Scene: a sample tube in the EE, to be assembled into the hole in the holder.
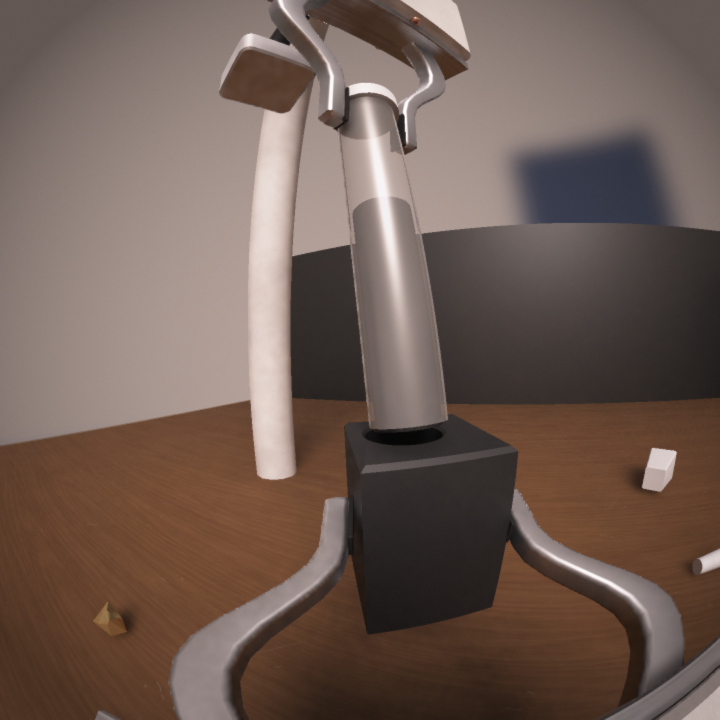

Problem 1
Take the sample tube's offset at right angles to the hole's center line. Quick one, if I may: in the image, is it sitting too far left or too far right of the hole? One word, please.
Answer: right

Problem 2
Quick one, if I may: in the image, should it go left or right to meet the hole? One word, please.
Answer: left

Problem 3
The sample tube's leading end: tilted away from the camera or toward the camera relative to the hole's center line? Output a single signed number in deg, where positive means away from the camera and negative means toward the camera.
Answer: -9.4

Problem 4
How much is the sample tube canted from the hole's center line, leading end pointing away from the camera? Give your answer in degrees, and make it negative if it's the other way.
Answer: -9.4

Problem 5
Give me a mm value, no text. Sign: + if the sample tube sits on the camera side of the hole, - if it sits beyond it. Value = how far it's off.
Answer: 3.8

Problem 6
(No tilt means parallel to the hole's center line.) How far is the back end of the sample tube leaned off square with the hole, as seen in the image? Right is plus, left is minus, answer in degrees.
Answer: -5.1°
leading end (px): (409, 426)
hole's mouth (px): (403, 432)
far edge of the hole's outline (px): (404, 422)
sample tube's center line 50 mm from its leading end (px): (387, 252)
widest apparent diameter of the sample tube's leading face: 71 px
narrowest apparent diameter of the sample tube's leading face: 8 px
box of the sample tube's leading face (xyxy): [373, 421, 444, 432]
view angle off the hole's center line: 73.5°
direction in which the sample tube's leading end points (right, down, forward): [0.10, 0.99, -0.11]
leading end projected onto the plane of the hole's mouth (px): (409, 435)
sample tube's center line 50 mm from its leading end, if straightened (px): (402, 241)
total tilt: 10.7°
